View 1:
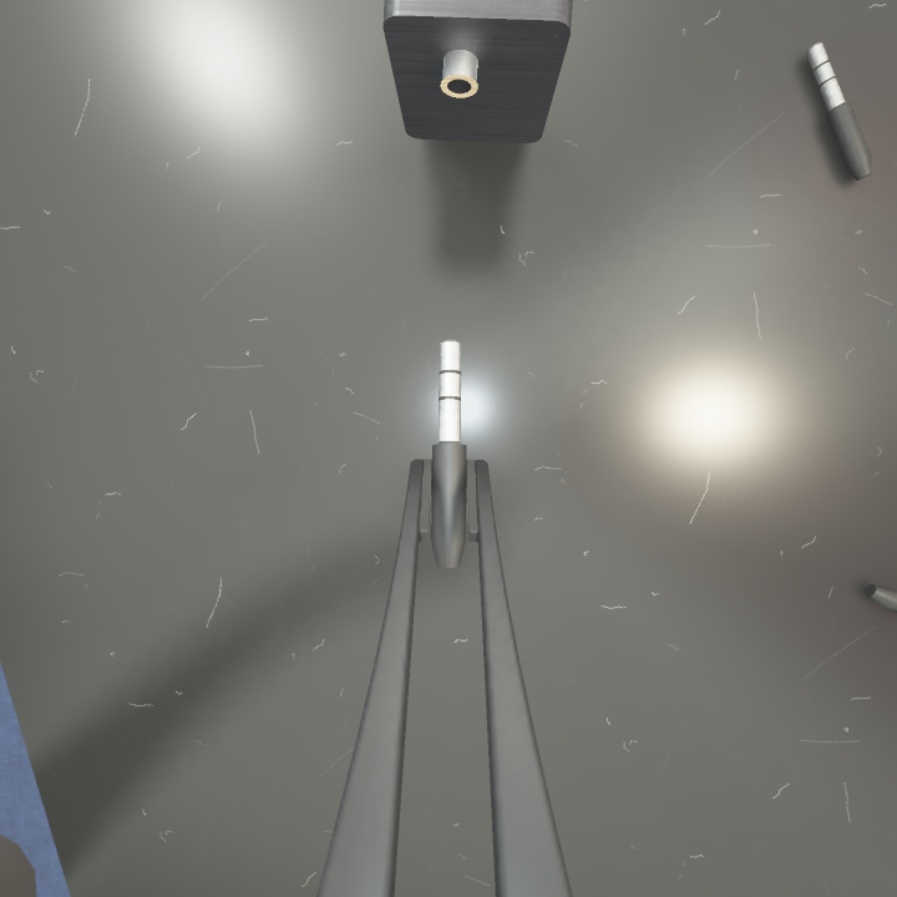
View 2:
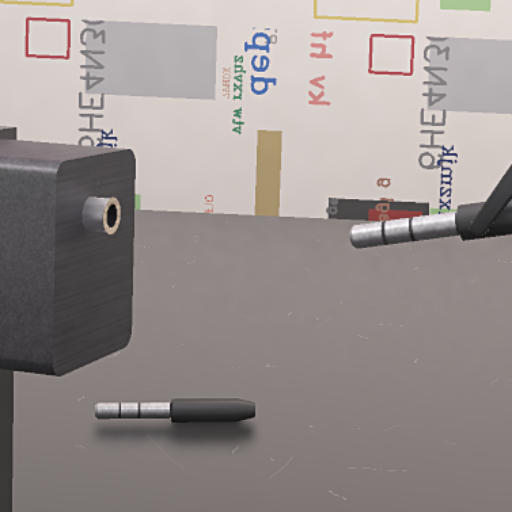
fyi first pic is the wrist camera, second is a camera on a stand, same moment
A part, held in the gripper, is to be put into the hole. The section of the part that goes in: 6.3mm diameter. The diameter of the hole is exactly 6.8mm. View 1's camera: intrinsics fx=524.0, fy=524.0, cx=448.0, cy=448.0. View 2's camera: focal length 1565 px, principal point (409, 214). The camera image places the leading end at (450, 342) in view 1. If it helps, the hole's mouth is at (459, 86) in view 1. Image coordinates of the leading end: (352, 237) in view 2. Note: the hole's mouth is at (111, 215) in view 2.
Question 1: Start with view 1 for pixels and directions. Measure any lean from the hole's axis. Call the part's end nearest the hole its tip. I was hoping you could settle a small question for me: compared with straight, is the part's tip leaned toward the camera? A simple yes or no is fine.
No
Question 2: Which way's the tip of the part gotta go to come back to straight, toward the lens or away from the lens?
Toward
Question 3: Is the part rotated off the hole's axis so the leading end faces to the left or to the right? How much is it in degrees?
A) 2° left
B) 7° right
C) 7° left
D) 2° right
A
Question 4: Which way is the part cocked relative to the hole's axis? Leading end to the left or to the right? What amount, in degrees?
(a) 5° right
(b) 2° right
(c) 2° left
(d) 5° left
c
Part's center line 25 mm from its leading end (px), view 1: (449, 428)
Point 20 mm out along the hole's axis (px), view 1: (455, 161)
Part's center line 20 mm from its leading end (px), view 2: (424, 227)
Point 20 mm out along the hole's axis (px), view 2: (178, 222)
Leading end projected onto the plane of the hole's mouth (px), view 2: (114, 215)
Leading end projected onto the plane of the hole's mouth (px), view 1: (464, 86)
